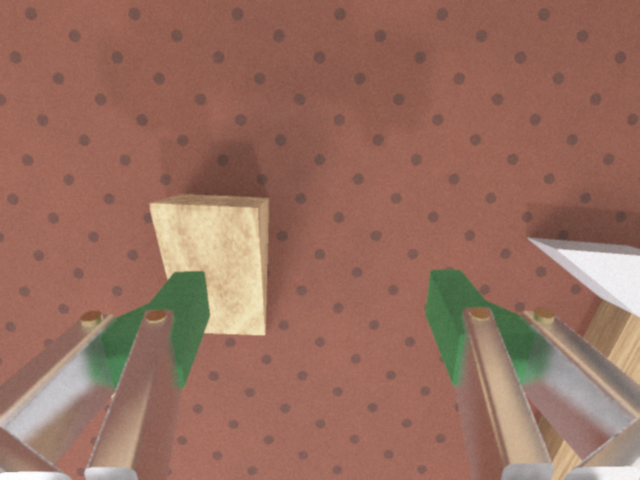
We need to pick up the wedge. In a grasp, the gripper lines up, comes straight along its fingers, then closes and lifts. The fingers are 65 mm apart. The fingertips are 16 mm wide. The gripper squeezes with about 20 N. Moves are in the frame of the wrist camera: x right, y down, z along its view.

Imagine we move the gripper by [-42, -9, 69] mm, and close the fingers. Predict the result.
It's held firmly, and lifts cleanly.
